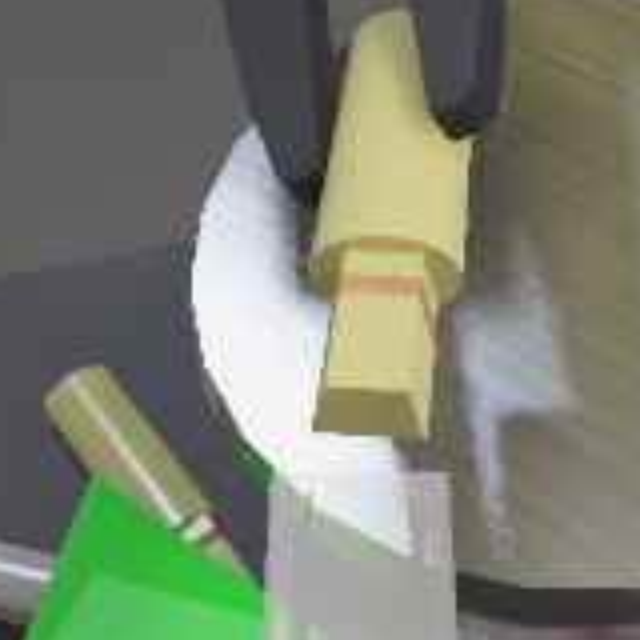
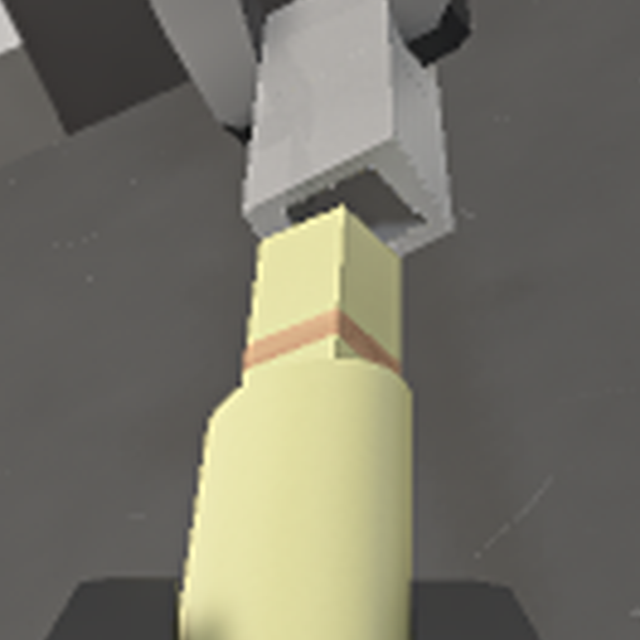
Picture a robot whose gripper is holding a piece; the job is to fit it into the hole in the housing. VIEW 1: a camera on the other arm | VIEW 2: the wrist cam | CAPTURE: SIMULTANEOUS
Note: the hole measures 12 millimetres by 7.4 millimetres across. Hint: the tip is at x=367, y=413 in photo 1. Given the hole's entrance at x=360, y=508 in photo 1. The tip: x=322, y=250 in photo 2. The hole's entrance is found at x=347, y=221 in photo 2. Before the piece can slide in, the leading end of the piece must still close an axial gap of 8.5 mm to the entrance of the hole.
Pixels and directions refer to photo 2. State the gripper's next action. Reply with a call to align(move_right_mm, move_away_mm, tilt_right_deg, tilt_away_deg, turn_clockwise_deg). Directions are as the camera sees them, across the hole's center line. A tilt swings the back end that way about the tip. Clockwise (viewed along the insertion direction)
align(2.1, 2.1, 2, -7, -1)
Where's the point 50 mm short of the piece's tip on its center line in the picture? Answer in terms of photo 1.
x=404, y=115
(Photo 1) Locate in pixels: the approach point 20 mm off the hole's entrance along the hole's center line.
x=360, y=341
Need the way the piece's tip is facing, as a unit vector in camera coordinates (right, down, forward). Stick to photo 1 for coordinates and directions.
[-0.09, 0.62, -0.78]
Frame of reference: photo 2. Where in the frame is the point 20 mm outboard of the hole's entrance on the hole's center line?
x=347, y=353
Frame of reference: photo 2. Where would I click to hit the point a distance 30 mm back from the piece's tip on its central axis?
x=300, y=531
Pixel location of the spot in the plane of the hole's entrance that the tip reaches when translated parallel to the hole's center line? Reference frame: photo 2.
x=324, y=199
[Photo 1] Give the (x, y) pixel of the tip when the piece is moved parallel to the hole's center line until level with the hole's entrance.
x=368, y=489
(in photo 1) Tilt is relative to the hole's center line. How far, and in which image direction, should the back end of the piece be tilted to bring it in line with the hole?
5° to the left
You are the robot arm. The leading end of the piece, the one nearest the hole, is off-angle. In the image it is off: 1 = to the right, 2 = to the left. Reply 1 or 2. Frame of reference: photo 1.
2
